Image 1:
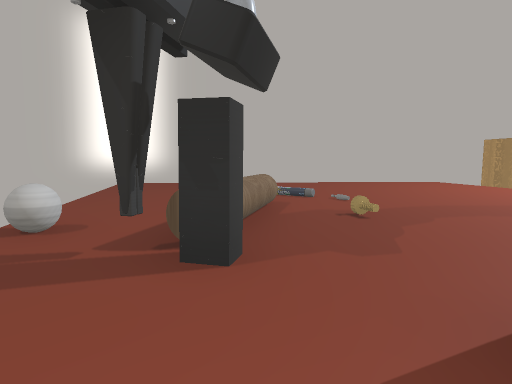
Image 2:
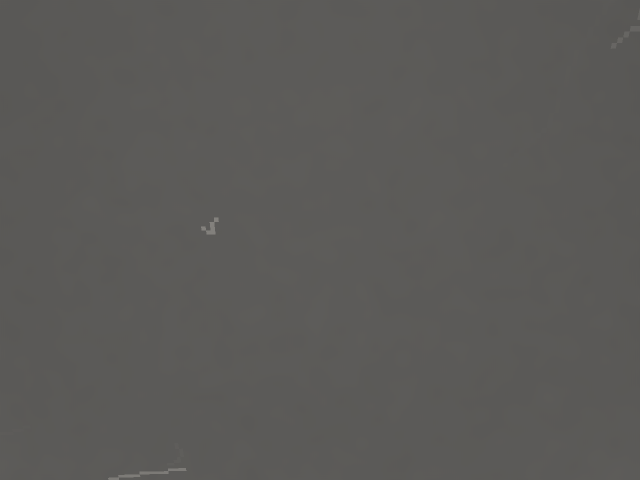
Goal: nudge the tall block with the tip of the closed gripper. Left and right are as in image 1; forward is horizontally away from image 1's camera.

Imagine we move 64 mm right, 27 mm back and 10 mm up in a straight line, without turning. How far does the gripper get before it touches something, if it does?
About 28 mm
